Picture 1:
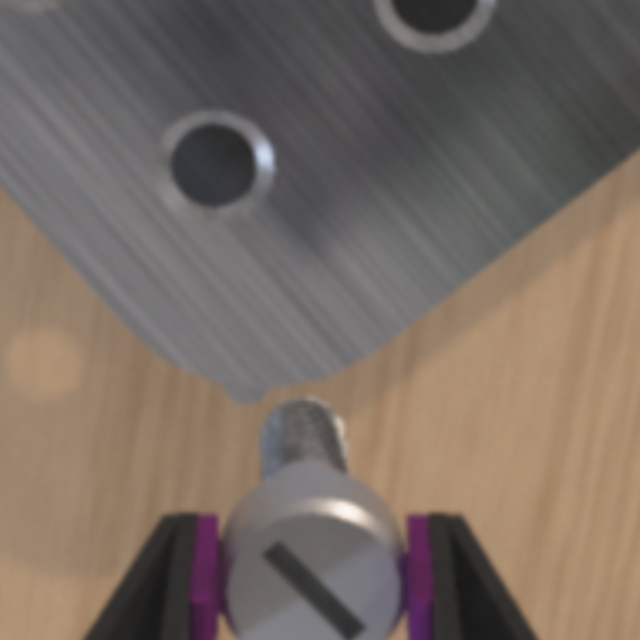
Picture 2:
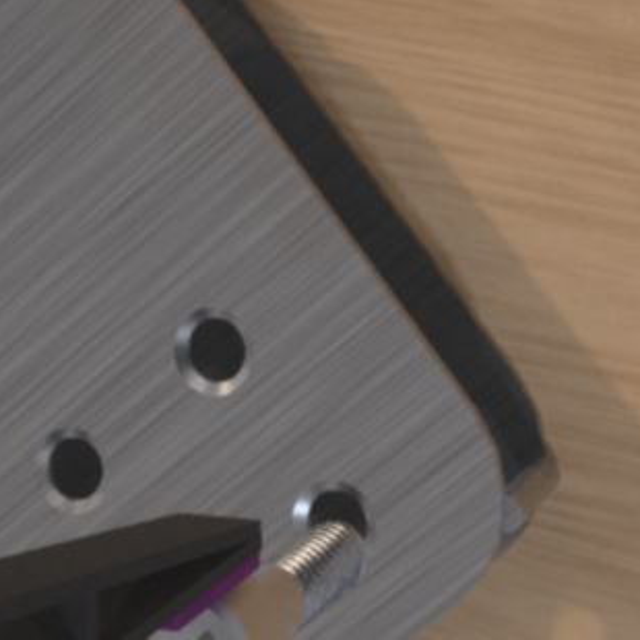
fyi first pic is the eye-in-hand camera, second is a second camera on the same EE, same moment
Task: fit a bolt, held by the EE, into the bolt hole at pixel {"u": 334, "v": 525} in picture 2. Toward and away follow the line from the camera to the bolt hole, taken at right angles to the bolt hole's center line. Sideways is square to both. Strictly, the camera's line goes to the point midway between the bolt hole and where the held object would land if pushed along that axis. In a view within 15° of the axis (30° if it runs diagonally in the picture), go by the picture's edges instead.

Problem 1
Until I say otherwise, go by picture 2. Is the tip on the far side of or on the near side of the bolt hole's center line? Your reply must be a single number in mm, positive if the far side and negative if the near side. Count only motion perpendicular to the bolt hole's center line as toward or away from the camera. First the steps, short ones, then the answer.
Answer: Picture 2: tip at (336, 555), bolt hole at (334, 525)
Picture 1: tip at (302, 435), bolt hole at (213, 168)
Let g be the gap along the axis, d the offset away from picture 2's camera, and s the offset downward in picture 2
s ≈ 3.0 mm
In picture 2 it looks 1.5 mm out along the axis: 0.54 g + 0.84 d - 0.01 s = 1.5
In picture 1 it looks 22.9 mm out along the axis: 0.28 g - 0.63 d + 0.72 s = 22.9
Solving: g = 32.0 mm, d = -18.7 mm
Answer: -18.7
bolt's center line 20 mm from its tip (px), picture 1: (309, 527)
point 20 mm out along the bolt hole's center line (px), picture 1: (204, 226)
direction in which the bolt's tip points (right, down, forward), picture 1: [-0.04, -0.26, 0.96]
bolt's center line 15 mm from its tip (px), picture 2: (269, 603)
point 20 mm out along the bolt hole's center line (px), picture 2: (259, 582)
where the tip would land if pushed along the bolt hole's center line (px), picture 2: (445, 465)
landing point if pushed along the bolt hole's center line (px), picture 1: (305, 317)

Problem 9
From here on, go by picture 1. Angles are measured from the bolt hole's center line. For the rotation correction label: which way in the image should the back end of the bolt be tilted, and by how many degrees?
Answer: Left, 2°
